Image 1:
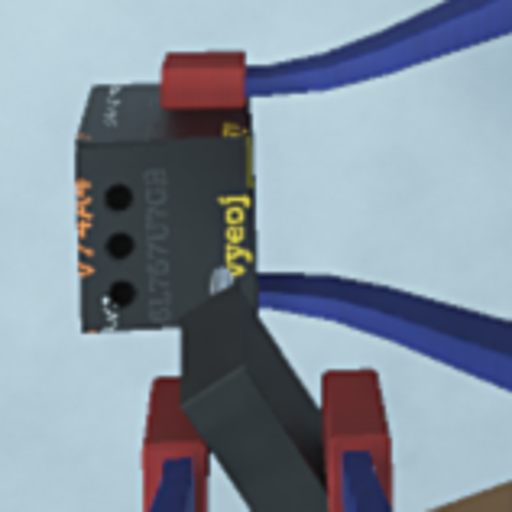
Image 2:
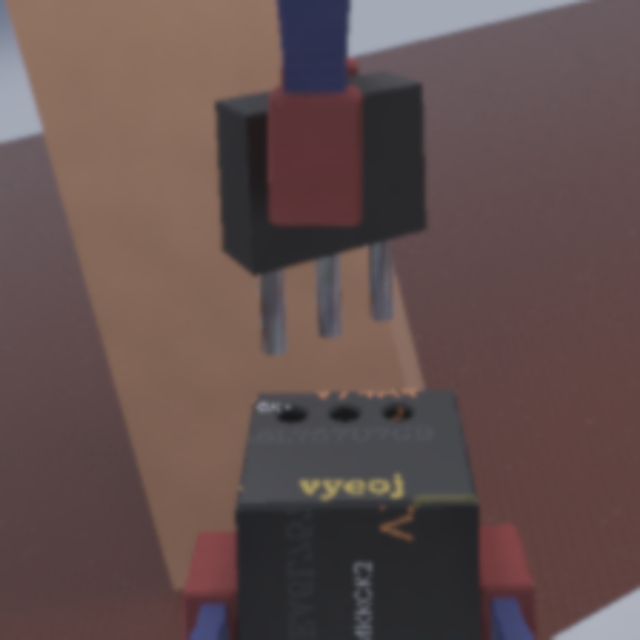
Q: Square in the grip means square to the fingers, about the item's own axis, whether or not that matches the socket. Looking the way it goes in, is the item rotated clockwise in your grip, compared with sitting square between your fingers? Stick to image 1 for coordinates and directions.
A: No
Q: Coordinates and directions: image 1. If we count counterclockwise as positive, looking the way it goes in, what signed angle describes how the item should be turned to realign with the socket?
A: -30°
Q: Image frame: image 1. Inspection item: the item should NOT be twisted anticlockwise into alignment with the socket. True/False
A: True
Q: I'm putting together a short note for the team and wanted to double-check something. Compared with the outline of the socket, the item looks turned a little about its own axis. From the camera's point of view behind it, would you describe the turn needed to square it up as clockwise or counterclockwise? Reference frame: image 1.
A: Clockwise
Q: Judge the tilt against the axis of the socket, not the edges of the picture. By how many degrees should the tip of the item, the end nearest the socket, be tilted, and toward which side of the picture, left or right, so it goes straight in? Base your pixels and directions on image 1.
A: 2° to the right
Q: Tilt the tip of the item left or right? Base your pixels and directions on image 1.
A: Right
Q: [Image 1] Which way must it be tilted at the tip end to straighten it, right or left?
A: right
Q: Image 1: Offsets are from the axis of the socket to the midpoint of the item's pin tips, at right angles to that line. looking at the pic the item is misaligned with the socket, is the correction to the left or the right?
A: to the left
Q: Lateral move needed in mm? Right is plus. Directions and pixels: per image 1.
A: -20.5 mm
